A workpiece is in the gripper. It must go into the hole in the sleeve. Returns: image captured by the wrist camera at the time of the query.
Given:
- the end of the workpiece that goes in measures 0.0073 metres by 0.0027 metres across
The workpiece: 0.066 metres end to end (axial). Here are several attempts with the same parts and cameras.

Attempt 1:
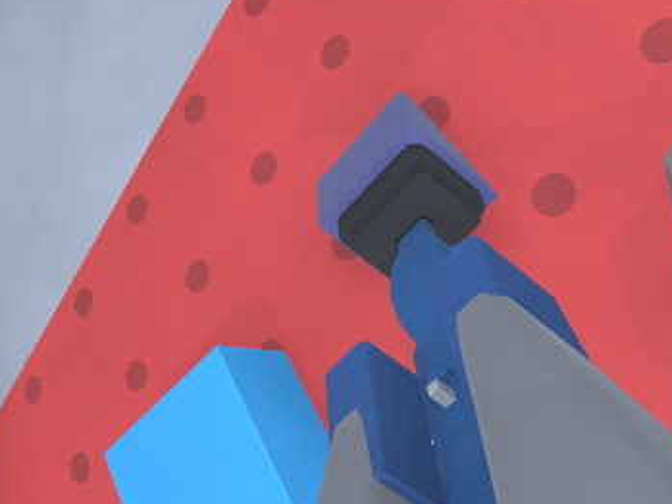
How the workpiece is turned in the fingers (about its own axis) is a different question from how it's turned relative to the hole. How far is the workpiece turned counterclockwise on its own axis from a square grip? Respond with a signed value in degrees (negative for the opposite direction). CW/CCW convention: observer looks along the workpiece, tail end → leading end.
0

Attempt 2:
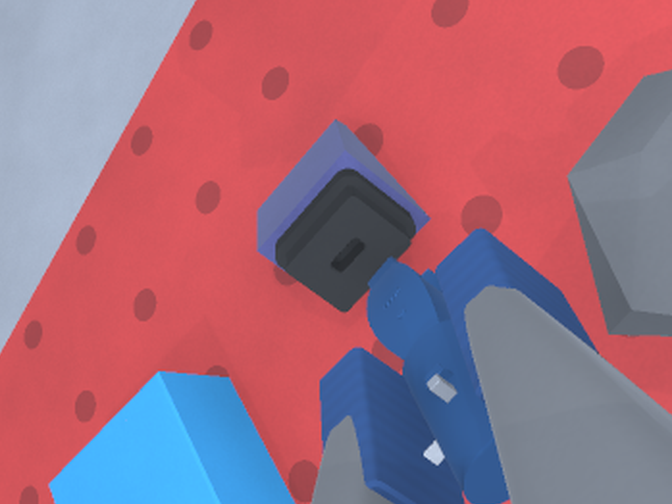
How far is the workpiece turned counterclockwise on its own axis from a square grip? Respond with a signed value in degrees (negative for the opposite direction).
0

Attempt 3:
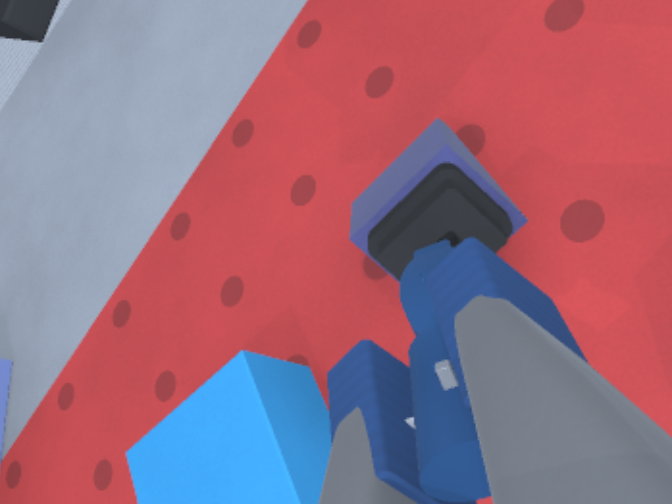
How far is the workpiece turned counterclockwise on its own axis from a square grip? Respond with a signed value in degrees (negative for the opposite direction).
-25

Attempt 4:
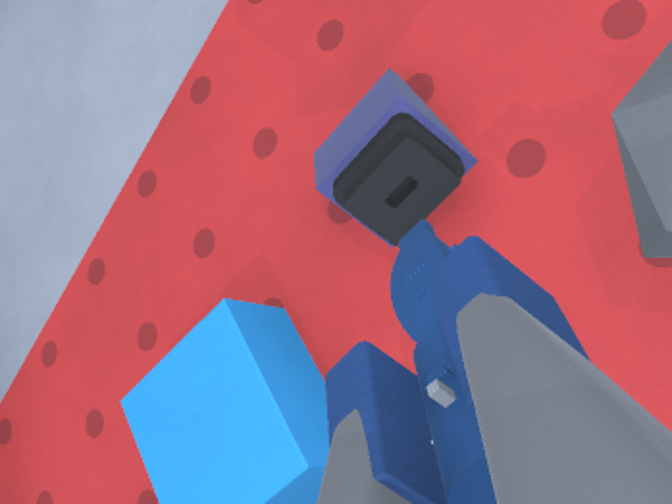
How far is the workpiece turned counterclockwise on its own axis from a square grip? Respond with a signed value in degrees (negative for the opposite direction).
0

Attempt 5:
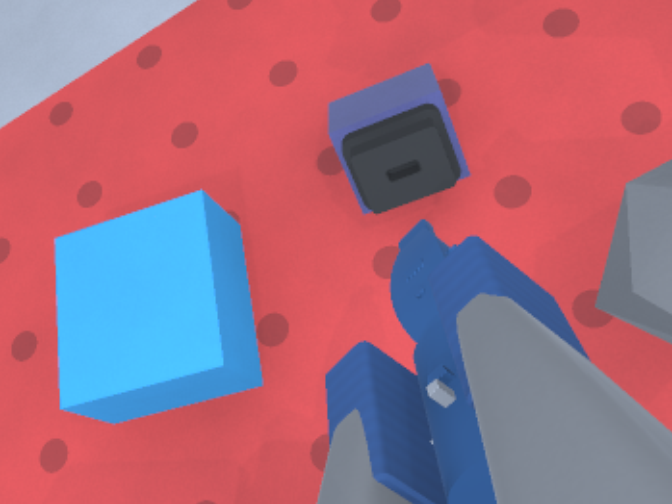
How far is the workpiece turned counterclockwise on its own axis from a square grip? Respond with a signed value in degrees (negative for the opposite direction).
0

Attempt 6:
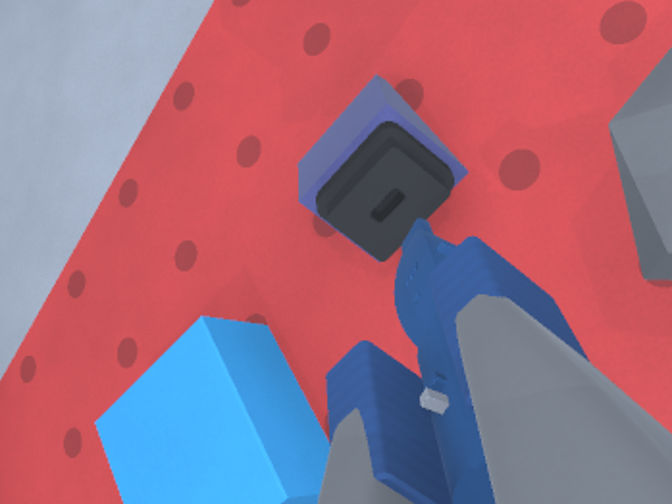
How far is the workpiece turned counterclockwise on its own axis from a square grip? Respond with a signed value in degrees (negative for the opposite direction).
15

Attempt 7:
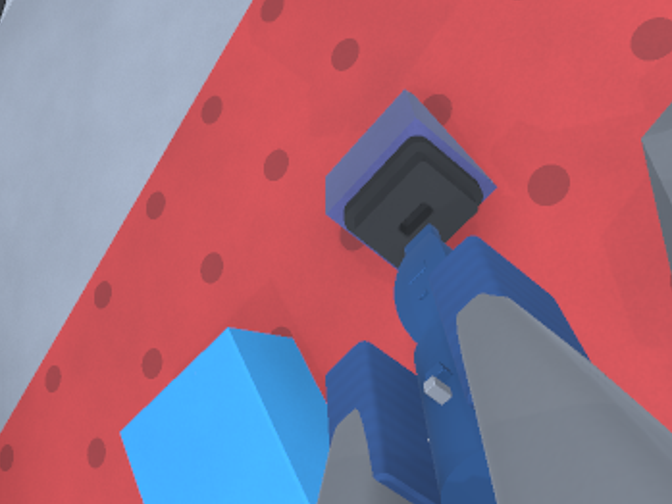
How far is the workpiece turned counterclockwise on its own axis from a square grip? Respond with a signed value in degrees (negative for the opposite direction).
0
